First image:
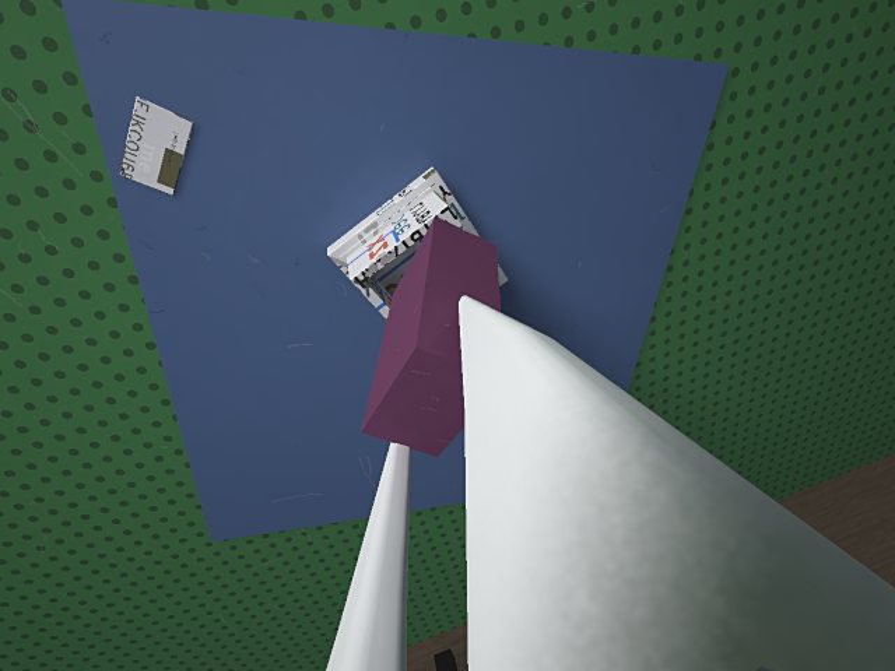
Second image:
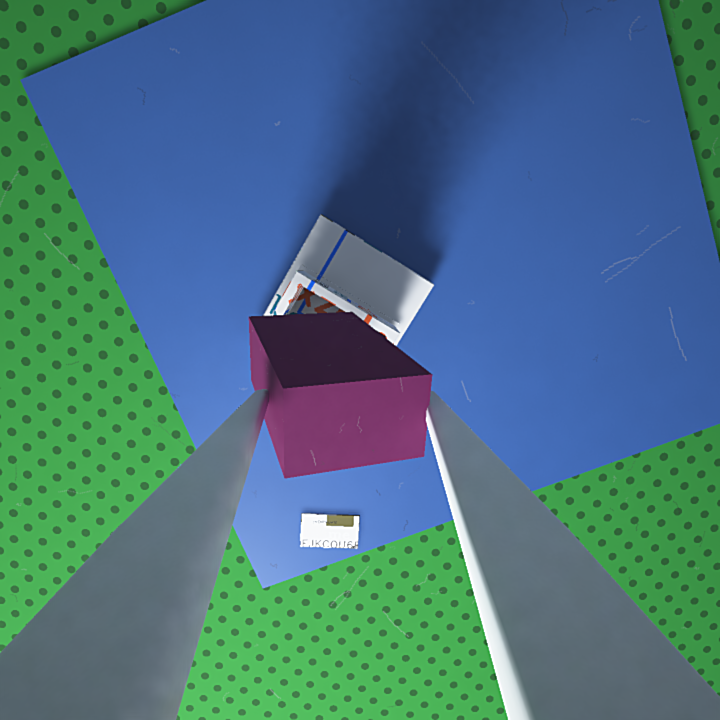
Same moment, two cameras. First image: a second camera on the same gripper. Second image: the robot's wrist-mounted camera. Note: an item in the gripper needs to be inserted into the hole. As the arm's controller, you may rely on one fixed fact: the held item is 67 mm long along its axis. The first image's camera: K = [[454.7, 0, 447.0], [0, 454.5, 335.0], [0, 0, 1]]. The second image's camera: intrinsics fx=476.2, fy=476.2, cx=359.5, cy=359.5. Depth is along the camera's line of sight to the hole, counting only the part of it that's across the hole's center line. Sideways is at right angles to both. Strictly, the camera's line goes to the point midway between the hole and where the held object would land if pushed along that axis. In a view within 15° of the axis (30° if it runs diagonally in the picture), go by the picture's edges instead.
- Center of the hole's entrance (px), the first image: (423, 274)
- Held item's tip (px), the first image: (442, 271)
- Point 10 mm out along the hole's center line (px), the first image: (428, 283)
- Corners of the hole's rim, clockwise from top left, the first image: (364, 280), (445, 219), (480, 268), (403, 324)
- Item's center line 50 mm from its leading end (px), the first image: (432, 365)
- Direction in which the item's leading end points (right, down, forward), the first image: [0.05, -0.67, 0.74]
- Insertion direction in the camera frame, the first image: [-0.24, -0.48, 0.84]
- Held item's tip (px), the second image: (302, 345)
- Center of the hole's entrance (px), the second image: (327, 338)
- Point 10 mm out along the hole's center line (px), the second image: (326, 342)
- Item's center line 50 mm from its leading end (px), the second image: (340, 399)
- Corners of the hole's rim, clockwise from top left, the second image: (300, 284), (386, 336), (353, 390), (268, 341)
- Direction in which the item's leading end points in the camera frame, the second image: [-0.33, -0.34, 0.88]
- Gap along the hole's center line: 18.1 mm
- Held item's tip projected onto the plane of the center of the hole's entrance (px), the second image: (306, 338)
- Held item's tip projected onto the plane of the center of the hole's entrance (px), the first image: (432, 255)
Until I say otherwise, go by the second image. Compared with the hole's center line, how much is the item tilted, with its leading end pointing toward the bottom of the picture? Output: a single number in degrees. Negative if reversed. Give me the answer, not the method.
-10
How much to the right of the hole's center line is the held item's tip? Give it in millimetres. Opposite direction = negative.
-8.8
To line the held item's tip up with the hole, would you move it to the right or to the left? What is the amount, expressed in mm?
Right, 8.8 mm
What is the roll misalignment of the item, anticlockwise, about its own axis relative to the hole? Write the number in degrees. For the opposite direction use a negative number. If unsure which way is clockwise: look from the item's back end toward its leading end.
30
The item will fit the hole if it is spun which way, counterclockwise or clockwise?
clockwise
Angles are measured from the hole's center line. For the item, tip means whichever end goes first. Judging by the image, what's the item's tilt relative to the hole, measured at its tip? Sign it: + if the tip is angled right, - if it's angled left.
-18°
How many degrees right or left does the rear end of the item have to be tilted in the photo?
18° left.
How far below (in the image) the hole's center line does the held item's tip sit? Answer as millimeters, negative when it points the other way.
0.0
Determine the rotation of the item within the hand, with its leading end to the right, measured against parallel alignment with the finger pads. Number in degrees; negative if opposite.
-18
